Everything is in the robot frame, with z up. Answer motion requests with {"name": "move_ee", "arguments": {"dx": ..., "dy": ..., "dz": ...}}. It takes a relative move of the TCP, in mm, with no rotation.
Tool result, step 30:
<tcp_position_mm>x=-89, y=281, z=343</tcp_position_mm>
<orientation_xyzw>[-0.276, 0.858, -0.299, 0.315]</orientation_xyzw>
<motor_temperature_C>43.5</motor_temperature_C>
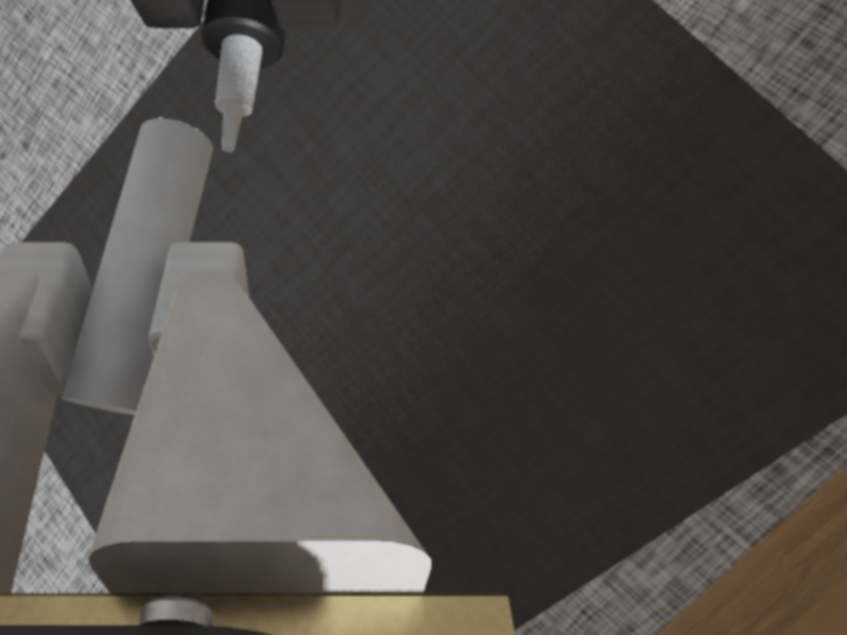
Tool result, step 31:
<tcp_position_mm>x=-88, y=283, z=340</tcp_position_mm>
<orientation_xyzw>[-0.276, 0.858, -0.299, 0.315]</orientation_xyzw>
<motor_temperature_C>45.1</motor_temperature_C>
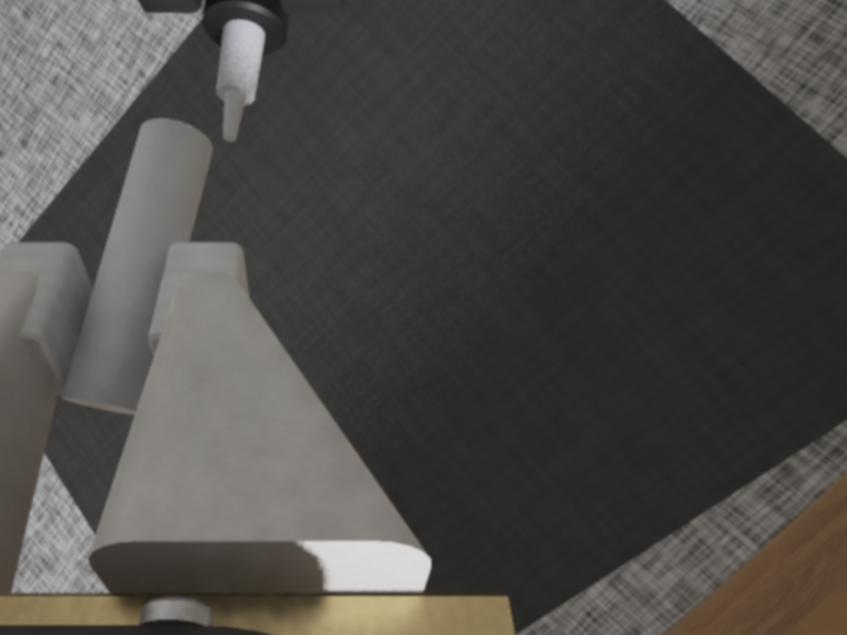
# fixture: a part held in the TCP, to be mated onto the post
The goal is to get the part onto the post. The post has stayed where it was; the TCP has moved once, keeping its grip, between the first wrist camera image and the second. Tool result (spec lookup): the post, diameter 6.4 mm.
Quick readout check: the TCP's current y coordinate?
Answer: 283
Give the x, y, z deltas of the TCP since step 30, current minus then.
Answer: x=1, y=2, z=-3
